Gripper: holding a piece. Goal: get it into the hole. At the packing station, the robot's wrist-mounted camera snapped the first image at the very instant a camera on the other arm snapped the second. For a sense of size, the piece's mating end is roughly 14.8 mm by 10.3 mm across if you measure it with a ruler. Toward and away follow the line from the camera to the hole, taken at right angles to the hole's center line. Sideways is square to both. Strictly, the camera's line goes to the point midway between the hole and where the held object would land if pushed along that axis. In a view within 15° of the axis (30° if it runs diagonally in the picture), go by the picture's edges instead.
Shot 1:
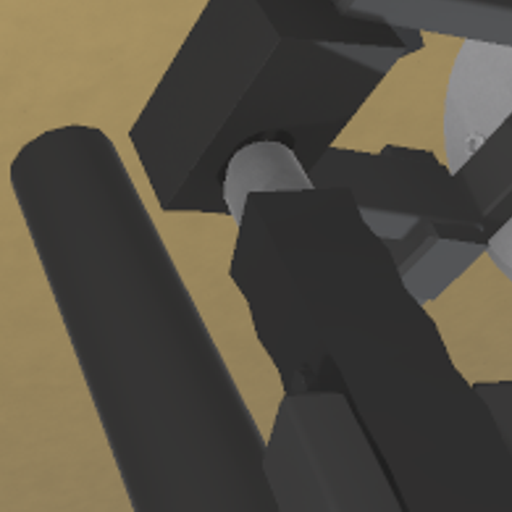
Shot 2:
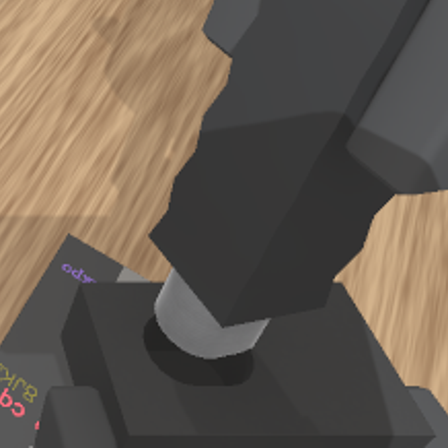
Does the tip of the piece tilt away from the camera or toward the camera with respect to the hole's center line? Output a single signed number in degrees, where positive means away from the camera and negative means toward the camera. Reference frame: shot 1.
+10

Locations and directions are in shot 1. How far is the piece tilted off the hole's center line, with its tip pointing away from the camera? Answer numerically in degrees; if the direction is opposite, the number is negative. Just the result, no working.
+10
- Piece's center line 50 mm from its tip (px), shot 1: [434, 507]

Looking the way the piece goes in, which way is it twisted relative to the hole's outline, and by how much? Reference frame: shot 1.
Counterclockwise, 15°
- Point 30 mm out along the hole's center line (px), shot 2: [271, 219]

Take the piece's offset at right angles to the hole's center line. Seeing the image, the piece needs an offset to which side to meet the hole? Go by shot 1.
The right

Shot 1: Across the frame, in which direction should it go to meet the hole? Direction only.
right
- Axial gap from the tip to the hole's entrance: 3 mm
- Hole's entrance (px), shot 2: [197, 347]
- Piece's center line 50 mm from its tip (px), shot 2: [362, 35]
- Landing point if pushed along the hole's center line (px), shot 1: [247, 157]
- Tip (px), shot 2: [203, 323]
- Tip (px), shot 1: [257, 174]

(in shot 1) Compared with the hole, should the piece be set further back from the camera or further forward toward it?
Further back

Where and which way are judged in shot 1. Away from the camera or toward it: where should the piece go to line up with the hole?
Away from it
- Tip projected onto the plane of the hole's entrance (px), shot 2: [196, 335]
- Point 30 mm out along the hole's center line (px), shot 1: [357, 342]
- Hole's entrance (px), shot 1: [255, 160]

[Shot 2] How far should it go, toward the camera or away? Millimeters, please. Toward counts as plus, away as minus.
+2 mm

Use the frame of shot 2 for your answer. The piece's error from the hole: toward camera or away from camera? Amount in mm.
Away from camera, 2 mm.
